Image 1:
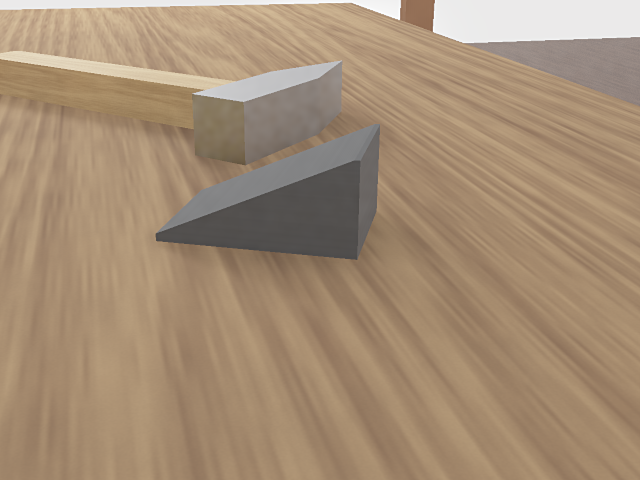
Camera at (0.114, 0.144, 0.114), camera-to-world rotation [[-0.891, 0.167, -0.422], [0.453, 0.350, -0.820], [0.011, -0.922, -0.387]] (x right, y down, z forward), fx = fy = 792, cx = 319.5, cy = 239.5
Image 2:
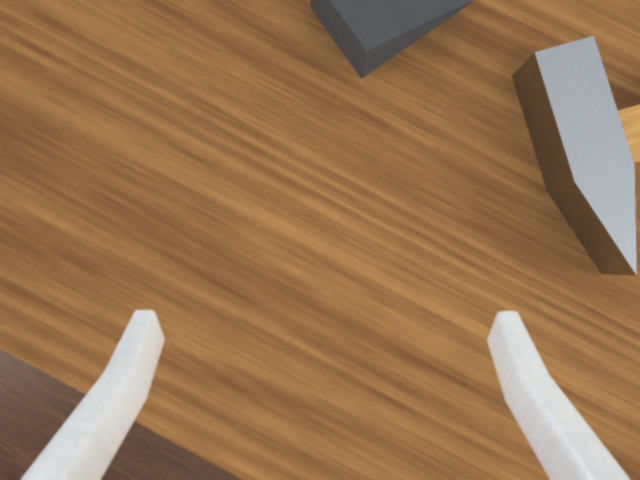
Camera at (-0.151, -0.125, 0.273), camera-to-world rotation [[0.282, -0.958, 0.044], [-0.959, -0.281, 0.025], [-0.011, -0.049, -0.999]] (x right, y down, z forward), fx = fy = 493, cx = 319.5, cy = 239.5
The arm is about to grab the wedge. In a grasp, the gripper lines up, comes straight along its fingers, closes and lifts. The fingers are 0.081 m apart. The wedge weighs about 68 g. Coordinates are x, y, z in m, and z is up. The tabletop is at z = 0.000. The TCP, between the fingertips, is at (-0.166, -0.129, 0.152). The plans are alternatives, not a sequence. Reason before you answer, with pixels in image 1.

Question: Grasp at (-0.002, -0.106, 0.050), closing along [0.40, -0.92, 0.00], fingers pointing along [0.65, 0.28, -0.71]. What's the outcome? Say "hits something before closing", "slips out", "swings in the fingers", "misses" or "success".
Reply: Open fingertips: (210, 89) and (384, 125)
Their height above the table: 0.050 m
Way in: clear.
Between the pads: nothing. They close 0.013 m to the side of it.
Answer: misses

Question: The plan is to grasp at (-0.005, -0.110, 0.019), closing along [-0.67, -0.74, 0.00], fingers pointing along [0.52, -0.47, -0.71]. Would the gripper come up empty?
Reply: Open fingertips: (256, 223) and (320, 155)
Their height above the table: 0.019 m
Way in: clear.
The fingers overlap it by 0.031 m from their tips.
Width at the pads: 0.049 m
Once gripped, the pads press on it head-on.
Weight: about 68 g
Center of mass: (298, 197)
The pads can hold that.
Answer: No.

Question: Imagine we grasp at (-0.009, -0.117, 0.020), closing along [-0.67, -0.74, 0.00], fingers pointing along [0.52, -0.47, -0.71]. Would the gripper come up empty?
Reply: Open fingertips: (258, 210) and (320, 146)
Their height above the table: 0.020 m
Way in: clear.
The fingers overlap it by 0.027 m from their tips.
Width at the pads: 0.049 m
Once gripped, the pads press on it head-on.
Weight: about 68 g
Center of mass: (298, 197)
The pads can hold that.
Answer: No.
